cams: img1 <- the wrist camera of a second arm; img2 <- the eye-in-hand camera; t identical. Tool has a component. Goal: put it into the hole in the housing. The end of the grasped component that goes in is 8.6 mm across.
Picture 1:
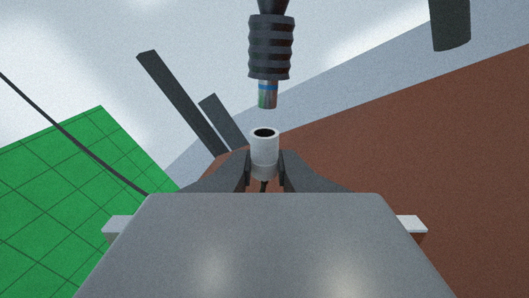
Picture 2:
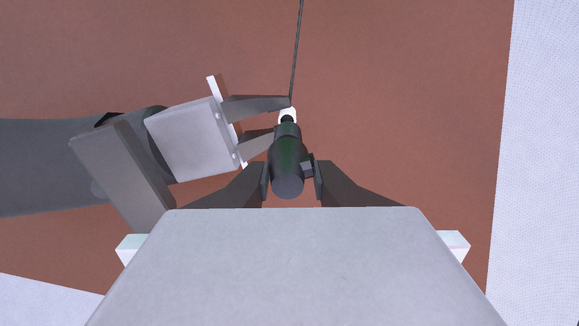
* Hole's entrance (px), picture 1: [264, 132]
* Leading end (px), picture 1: [266, 106]
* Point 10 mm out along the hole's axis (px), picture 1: [264, 112]
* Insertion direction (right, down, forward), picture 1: [0.00, 0.88, 0.48]
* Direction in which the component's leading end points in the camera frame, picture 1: [-0.05, 0.88, 0.47]
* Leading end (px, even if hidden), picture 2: [288, 127]
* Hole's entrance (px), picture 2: [287, 121]
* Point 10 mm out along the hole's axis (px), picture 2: [286, 125]
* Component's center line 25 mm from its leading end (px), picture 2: [287, 141]
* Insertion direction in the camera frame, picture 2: [0.02, -0.46, 0.89]
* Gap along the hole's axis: 12.2 mm
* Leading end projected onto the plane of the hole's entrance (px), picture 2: [288, 122]
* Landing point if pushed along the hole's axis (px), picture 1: [266, 131]

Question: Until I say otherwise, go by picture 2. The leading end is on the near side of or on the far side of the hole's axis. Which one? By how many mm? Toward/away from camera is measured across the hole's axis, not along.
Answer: 0.7 mm to the far side

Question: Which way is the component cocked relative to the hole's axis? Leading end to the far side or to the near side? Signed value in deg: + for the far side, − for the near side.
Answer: -2

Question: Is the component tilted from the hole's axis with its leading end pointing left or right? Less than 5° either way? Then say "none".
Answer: none
